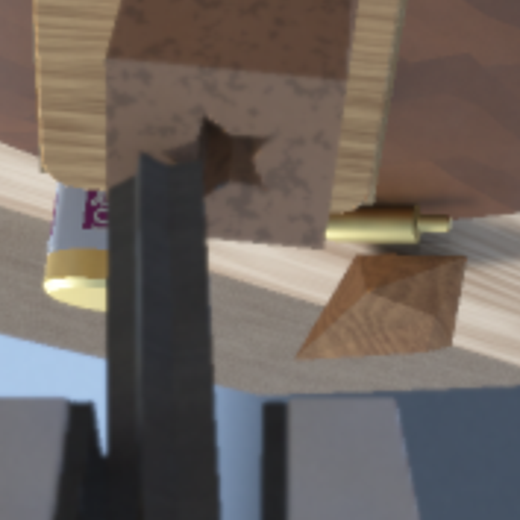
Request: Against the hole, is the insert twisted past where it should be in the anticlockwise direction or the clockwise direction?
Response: anticlockwise

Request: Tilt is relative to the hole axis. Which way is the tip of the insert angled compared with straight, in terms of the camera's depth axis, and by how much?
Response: Toward the camera, 4°

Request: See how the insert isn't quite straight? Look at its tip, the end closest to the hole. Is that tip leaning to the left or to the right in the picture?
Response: Left

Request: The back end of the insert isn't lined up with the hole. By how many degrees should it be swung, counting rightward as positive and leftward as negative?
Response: -8°

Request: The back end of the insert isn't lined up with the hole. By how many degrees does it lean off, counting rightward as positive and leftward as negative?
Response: +8°

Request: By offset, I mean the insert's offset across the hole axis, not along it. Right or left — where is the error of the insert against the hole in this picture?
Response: Left

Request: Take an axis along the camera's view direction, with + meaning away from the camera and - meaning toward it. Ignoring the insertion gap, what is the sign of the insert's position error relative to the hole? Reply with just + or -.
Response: +

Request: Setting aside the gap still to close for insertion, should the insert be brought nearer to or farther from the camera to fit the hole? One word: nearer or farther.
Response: nearer

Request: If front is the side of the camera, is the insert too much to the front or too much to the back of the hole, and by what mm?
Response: Too much to the back, 3.9 mm.
